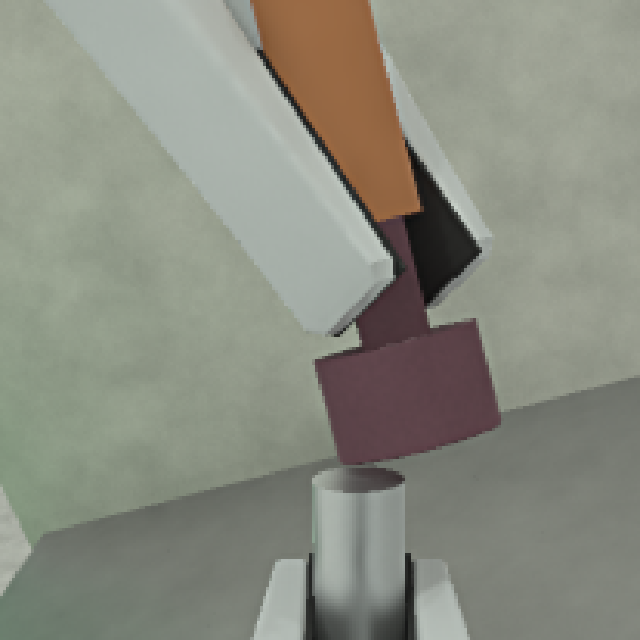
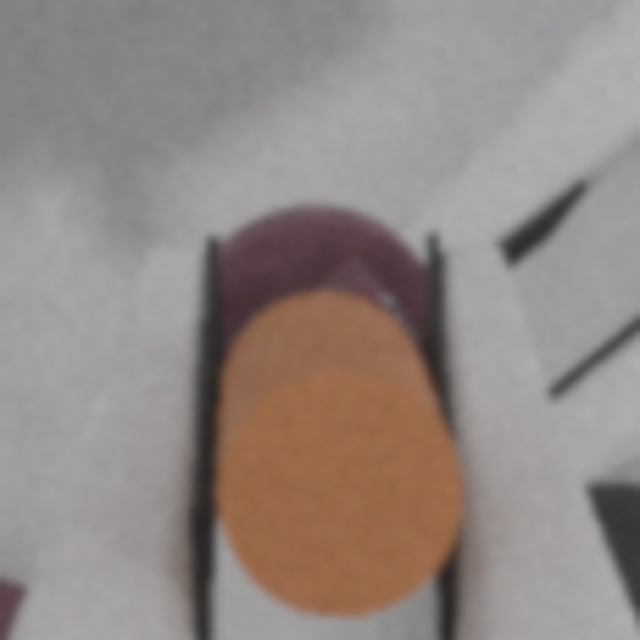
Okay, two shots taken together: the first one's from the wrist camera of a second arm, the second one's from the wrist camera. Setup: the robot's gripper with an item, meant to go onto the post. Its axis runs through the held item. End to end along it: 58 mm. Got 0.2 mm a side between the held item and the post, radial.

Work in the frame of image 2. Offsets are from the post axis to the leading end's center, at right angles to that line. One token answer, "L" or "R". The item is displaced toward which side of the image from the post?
L
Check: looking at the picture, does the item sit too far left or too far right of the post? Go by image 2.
Too far left
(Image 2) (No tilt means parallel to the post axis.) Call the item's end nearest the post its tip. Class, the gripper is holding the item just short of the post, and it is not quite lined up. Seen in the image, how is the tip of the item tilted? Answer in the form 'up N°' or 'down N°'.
up 16°
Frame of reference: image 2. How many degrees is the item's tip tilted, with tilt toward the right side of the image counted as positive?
-2°
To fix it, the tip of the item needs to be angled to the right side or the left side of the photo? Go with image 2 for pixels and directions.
It needs to be angled to the right side.
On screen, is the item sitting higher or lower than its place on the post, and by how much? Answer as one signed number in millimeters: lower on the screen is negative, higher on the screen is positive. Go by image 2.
+2.5 mm
